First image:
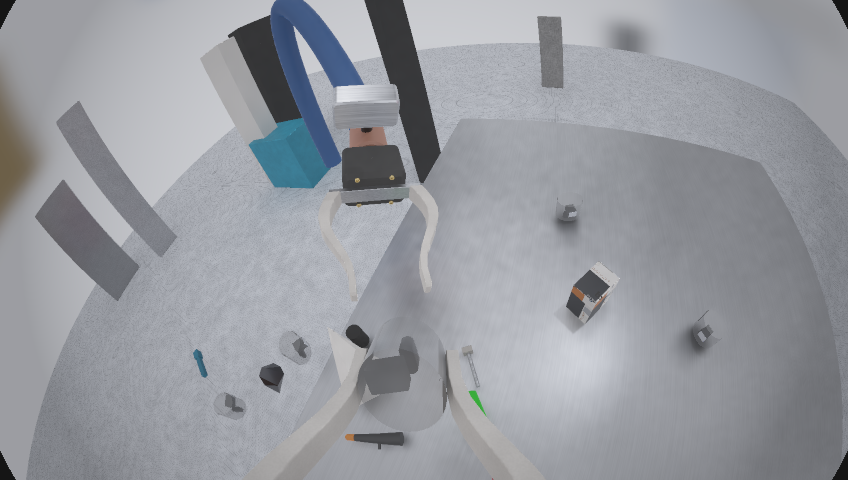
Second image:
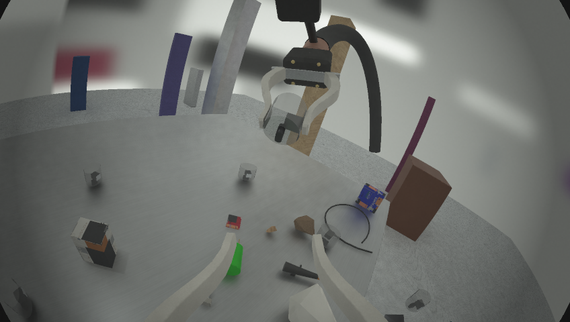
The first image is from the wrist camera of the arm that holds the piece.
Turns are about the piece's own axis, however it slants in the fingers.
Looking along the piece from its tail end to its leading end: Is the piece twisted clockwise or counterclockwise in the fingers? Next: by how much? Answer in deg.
14° counterclockwise

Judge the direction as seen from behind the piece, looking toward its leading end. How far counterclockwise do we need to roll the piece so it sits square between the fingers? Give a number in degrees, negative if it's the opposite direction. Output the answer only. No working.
-14

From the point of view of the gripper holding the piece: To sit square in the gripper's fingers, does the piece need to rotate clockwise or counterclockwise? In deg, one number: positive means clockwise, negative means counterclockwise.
14
